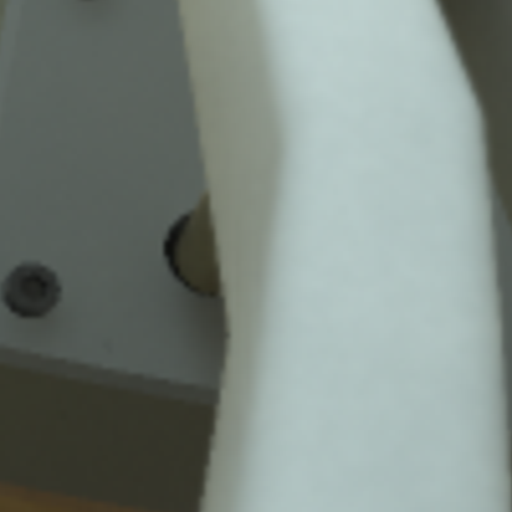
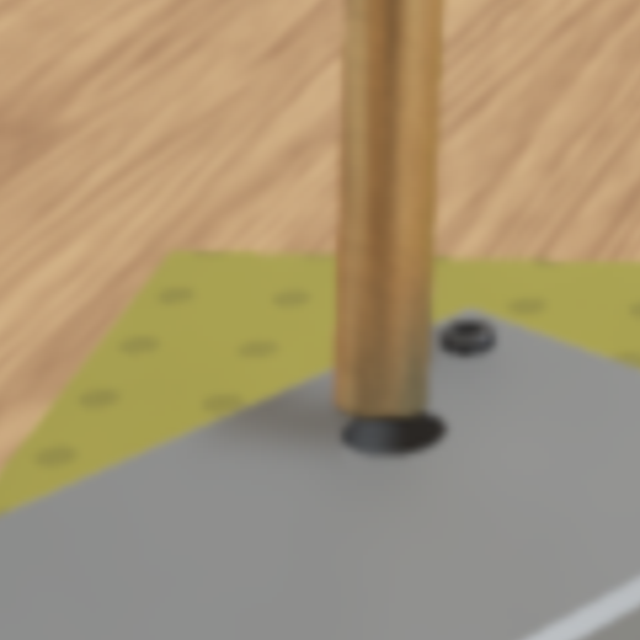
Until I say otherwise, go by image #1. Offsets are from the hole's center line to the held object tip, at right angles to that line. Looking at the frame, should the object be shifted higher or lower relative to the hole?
Higher
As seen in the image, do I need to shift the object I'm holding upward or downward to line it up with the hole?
upward
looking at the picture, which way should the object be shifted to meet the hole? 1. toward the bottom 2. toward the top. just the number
2
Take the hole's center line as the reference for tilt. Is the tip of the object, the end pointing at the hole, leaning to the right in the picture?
Yes
